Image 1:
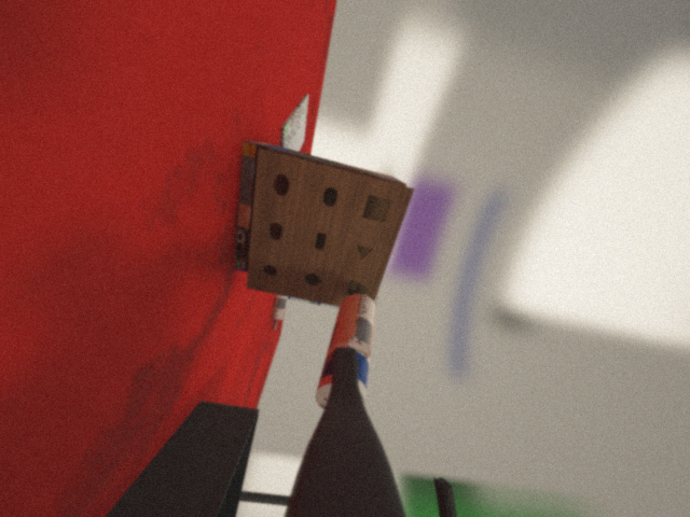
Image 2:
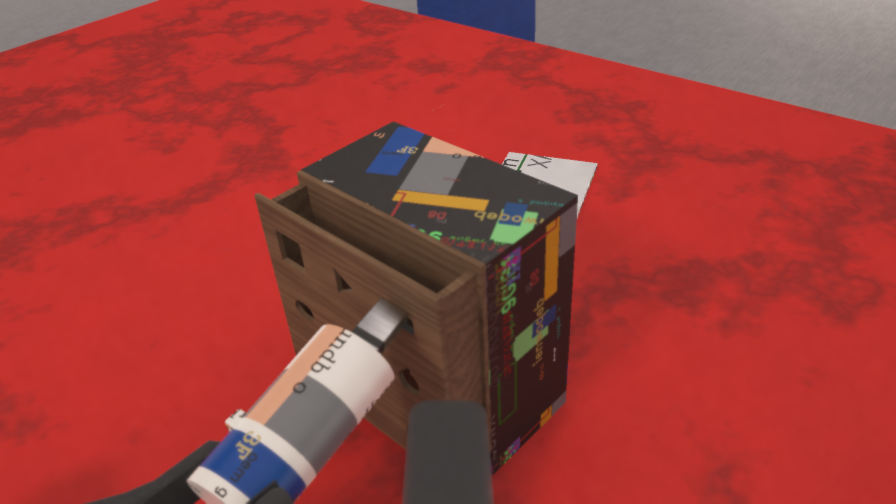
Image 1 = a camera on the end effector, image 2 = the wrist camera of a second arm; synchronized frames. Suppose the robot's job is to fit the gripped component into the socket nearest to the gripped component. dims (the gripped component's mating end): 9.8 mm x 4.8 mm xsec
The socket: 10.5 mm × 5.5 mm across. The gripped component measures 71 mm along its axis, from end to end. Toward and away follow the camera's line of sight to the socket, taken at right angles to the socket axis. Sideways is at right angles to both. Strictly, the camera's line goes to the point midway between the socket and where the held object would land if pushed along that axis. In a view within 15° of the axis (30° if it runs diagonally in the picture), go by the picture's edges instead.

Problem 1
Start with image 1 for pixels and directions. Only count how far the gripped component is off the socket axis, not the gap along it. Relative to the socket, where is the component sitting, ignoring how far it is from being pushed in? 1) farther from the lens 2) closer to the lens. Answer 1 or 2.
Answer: 1

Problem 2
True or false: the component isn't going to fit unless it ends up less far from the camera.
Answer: True

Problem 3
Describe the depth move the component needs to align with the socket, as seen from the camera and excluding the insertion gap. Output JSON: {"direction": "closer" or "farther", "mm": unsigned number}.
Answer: {"direction": "closer", "mm": 1.5}

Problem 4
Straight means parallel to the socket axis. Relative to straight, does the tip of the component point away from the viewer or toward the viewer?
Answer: toward

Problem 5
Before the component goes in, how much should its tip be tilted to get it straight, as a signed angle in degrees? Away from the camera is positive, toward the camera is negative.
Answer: +6°

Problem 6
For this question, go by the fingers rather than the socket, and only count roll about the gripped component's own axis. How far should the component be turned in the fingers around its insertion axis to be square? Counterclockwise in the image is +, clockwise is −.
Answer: 28°

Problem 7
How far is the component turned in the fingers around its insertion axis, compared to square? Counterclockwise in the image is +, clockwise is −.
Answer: -28°

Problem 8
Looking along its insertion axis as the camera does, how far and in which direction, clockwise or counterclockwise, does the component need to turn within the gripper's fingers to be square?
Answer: It needs to turn 28° counterclockwise in the fingers.

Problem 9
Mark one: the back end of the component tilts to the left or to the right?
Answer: left

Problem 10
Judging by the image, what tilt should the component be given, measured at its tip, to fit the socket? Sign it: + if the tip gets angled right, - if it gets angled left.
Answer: -11°

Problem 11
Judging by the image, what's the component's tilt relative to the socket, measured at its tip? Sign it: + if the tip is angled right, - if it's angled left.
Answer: 11°

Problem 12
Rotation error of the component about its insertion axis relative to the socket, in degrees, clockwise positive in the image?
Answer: +13

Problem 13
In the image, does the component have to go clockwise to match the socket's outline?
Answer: No.

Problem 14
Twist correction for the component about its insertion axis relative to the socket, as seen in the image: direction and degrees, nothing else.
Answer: counterclockwise 13°

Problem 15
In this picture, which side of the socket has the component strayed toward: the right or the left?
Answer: It has strayed toward the right.

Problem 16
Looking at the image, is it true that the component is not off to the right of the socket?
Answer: No

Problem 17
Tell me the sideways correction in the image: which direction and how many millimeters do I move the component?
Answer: Left, 5.1 mm
